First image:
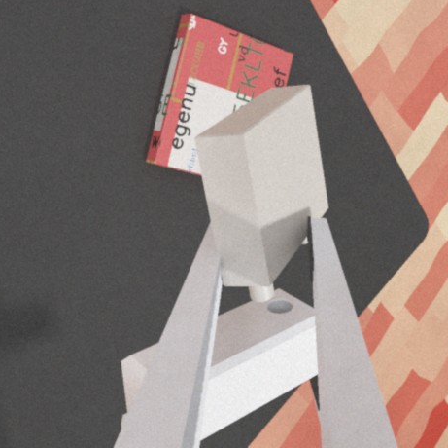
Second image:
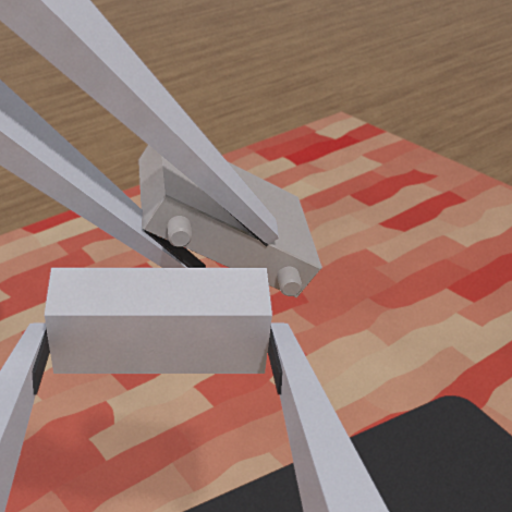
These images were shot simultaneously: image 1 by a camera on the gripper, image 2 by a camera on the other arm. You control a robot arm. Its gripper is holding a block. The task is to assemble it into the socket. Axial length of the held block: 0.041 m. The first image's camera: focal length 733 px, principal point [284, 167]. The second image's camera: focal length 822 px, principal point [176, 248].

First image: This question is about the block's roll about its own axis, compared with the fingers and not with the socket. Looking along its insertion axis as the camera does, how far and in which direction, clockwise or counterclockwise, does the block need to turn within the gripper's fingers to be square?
It needs to turn 19.2° counterclockwise in the fingers.
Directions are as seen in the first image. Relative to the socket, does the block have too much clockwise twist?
No.
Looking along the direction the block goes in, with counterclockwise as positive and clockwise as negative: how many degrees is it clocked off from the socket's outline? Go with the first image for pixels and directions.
30.5°
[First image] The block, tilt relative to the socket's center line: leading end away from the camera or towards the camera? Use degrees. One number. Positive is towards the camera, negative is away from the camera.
4.2
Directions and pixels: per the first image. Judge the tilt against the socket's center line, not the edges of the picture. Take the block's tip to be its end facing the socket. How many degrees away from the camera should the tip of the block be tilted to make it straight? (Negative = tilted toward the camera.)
4.2°
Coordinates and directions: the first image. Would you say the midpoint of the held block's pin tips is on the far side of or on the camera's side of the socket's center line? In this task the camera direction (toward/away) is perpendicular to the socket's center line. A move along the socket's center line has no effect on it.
far side
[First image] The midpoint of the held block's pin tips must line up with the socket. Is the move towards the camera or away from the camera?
towards
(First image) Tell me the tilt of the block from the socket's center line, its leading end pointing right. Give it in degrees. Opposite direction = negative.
7.2
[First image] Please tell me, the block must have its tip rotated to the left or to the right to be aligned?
To the left.
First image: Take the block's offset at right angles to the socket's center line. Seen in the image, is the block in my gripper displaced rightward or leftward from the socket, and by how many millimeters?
Rightward, 14.7 mm
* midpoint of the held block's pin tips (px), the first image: [285, 266]
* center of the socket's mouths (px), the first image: [228, 329]
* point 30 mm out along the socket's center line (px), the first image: [221, 216]
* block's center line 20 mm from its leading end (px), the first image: [272, 192]
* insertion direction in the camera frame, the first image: [0.03, 0.94, 0.35]
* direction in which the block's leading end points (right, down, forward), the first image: [0.16, 0.95, 0.28]
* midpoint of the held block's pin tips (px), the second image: [237, 264]
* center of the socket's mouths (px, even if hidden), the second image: [162, 296]
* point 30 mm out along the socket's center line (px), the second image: [163, 213]
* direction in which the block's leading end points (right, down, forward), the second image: [0.06, 0.58, -0.81]
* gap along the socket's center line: 10.5 mm
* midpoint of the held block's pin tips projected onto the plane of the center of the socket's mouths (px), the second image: [240, 295]
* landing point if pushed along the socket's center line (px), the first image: [286, 303]
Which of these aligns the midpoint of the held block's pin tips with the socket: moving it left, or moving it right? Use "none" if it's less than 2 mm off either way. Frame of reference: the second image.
left
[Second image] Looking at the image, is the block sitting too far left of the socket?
No
